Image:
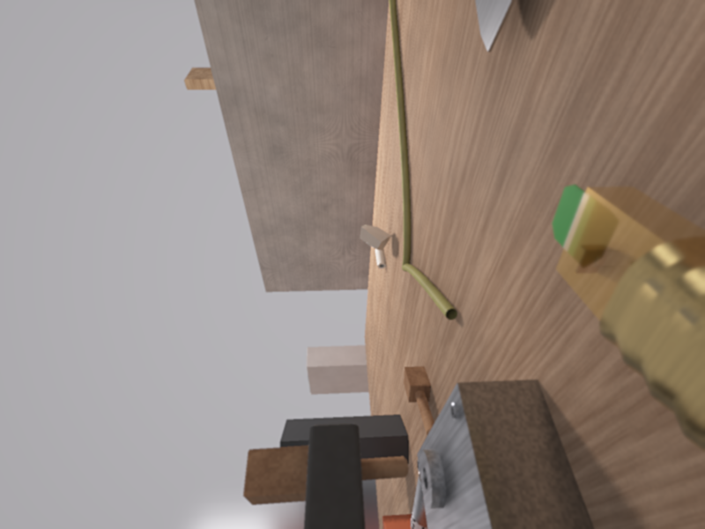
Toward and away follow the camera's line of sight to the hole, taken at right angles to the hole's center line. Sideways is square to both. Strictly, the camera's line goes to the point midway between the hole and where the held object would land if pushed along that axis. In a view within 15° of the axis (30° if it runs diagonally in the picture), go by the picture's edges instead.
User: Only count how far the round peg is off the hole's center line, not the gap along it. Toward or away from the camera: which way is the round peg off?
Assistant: Toward the camera
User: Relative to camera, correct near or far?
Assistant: Far
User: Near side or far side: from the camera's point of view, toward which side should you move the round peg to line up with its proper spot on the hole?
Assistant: Far side
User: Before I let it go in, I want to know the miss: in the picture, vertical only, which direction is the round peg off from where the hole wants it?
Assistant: Up
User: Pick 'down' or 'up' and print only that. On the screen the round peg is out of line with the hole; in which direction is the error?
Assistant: up
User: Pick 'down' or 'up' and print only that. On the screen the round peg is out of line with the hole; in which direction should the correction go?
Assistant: down
